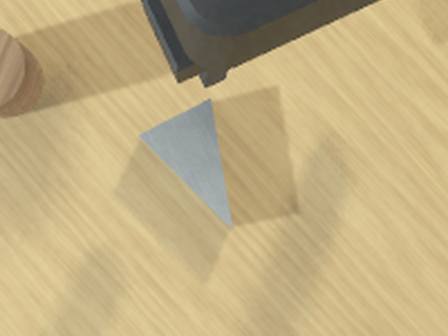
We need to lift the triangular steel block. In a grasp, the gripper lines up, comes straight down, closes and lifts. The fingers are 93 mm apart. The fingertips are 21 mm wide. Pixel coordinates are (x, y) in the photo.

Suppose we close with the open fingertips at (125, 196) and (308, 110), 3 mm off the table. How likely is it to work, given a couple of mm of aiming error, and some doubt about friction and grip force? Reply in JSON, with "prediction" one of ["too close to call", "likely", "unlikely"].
{"prediction": "likely"}
